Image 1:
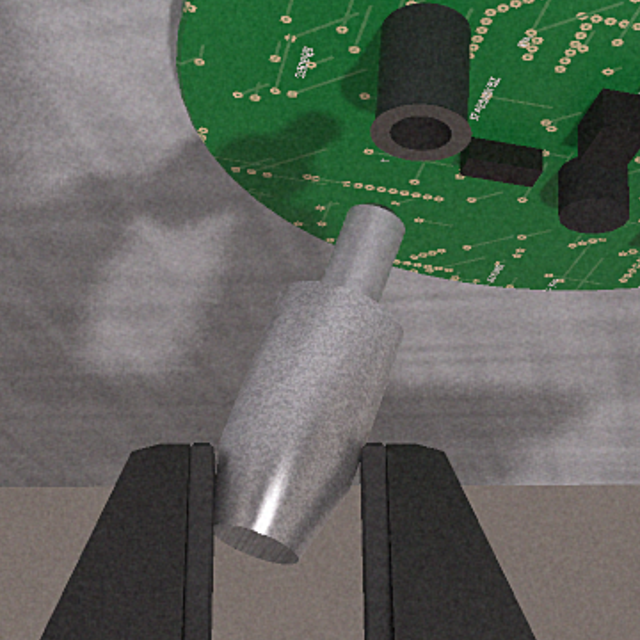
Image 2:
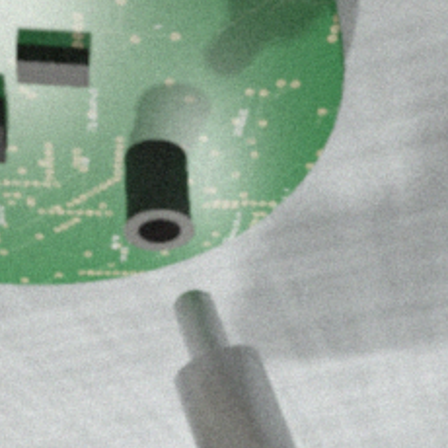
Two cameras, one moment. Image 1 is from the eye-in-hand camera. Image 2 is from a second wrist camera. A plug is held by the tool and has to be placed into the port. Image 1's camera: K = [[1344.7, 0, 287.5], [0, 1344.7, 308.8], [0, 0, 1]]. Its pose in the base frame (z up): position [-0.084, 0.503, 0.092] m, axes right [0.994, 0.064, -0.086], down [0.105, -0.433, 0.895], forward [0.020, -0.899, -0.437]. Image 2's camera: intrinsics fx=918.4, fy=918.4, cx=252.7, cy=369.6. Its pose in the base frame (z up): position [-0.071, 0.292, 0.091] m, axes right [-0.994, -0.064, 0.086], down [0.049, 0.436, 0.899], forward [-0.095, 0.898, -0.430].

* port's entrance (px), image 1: (420, 133)
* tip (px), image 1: (379, 215)
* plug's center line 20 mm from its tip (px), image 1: (306, 406)
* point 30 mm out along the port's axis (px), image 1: (405, 428)
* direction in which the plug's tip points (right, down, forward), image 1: [0.33, -0.84, 0.42]
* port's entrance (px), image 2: (159, 231)
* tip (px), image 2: (190, 297)
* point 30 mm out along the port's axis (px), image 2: (169, 438)
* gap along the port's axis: 10.0 mm
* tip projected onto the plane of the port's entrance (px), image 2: (185, 234)
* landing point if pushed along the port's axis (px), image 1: (385, 123)
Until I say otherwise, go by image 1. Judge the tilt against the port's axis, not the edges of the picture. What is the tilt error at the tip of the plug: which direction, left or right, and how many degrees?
Right, 14.6°
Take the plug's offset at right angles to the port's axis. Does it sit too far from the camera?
No.
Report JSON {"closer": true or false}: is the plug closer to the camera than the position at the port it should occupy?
{"closer": true}
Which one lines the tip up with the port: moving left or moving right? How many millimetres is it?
3.4 mm right
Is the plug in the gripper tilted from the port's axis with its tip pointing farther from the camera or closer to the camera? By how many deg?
1.3 degrees farther
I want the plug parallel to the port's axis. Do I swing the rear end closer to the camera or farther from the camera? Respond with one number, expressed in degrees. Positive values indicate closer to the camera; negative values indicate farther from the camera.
-1.3
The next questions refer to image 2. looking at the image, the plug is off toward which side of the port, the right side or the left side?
the right side
